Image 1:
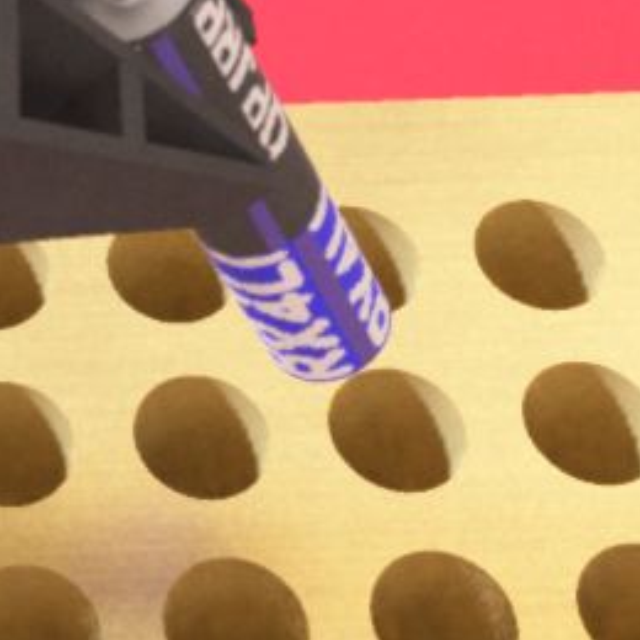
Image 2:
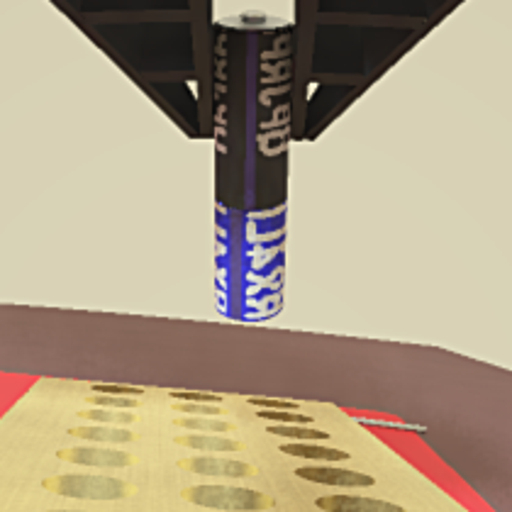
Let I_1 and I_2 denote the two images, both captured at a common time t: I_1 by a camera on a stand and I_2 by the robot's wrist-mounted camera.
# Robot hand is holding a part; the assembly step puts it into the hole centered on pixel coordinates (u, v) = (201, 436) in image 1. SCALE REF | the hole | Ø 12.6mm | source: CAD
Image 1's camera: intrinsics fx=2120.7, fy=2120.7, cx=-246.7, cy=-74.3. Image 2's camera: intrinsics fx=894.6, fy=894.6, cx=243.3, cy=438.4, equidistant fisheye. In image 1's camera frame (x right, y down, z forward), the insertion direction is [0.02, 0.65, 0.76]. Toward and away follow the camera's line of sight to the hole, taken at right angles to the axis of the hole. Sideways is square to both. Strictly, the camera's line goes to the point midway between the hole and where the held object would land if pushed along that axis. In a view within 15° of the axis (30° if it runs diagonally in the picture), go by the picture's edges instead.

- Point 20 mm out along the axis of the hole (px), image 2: (231, 333)
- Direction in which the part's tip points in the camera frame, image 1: [0.47, 0.65, 0.59]
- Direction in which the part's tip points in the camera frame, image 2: [-0.01, 0.79, 0.62]
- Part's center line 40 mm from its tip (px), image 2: (253, 49)
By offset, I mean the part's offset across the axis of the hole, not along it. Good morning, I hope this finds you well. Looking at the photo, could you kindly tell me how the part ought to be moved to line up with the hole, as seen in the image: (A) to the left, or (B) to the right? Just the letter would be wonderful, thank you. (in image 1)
A
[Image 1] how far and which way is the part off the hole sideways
7.2 mm right
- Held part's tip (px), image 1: (329, 329)
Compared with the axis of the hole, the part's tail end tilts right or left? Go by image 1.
Left
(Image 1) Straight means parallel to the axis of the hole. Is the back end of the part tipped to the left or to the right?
left
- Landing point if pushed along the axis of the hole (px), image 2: (233, 458)
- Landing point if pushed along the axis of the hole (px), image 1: (280, 462)
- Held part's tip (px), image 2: (249, 306)
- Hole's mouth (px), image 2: (218, 466)
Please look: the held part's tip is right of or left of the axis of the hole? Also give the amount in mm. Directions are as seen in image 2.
Right, 2.2 mm
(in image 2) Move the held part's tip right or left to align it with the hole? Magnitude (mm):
Left, 2.2 mm
